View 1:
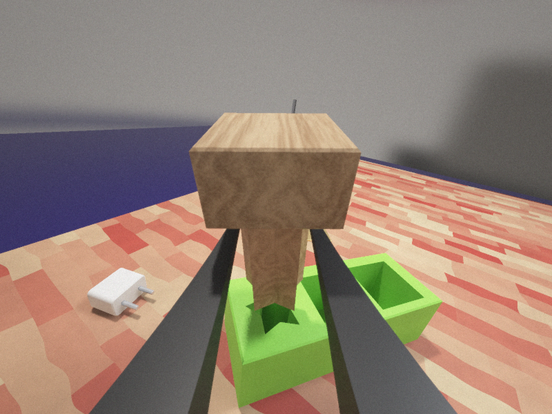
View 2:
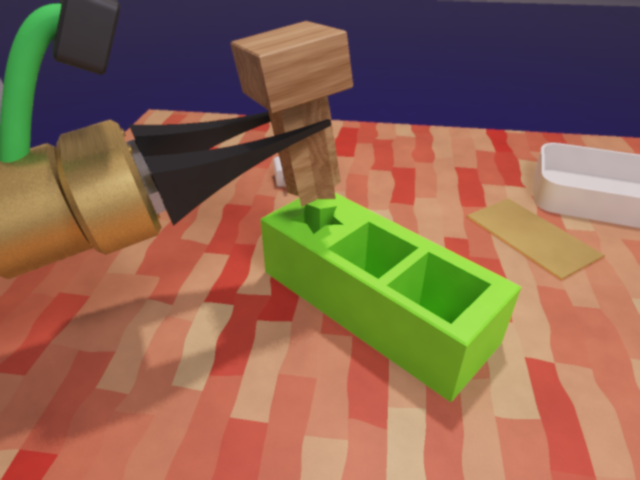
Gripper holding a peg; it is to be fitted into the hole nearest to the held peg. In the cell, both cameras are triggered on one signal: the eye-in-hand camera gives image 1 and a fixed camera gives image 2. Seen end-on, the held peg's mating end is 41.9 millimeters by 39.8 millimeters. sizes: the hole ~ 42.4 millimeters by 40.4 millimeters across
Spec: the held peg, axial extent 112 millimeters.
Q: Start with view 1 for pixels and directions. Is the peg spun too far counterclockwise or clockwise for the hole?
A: Clockwise

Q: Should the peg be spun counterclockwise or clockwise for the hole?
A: Counterclockwise

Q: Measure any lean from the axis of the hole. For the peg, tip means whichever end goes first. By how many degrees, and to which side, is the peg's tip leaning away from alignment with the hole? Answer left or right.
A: 5 degrees, right

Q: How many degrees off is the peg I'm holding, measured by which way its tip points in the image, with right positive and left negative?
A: 5°

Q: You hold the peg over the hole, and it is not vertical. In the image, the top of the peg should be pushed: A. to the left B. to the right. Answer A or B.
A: B

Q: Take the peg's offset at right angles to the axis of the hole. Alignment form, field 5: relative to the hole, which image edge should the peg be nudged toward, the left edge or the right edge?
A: Right edge

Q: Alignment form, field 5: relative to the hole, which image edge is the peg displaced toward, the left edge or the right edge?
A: Left edge

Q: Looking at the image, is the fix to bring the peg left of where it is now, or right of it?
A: The fix is to bring it right.

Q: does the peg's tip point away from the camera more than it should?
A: yes

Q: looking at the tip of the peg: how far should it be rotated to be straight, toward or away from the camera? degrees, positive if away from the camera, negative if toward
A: -8°

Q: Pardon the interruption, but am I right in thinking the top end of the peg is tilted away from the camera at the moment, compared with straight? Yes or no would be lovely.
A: No
